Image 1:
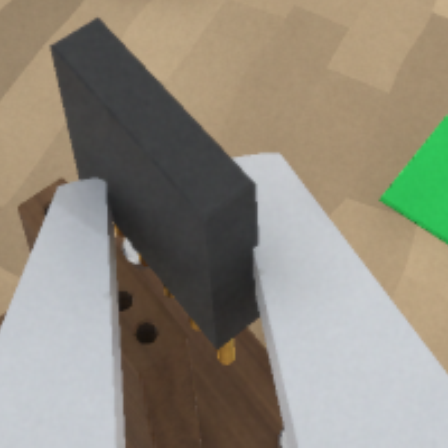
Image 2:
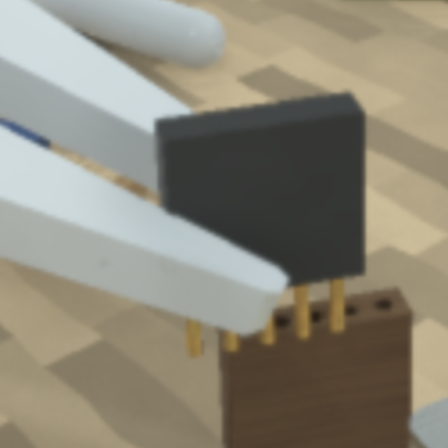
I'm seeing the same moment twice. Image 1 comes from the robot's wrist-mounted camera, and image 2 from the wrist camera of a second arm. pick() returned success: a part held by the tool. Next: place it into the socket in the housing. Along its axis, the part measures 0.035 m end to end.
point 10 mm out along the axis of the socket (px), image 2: [314, 256]
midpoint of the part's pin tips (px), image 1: [172, 289]
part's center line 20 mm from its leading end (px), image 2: [263, 215]
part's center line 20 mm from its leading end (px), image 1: [158, 195]
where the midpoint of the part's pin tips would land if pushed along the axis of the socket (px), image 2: [267, 346]
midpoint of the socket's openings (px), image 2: [315, 315]

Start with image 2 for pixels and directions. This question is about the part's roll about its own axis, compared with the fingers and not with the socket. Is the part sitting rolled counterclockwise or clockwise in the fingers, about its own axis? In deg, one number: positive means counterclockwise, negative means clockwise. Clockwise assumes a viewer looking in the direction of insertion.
30

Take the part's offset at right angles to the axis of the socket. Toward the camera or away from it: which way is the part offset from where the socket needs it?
Toward

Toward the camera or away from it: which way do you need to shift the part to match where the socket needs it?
Away
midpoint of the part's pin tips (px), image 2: [267, 340]
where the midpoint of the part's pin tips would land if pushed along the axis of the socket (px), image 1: [173, 294]
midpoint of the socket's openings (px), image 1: [98, 268]
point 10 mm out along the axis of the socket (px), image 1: [88, 223]

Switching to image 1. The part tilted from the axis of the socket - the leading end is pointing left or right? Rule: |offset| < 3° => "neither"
neither
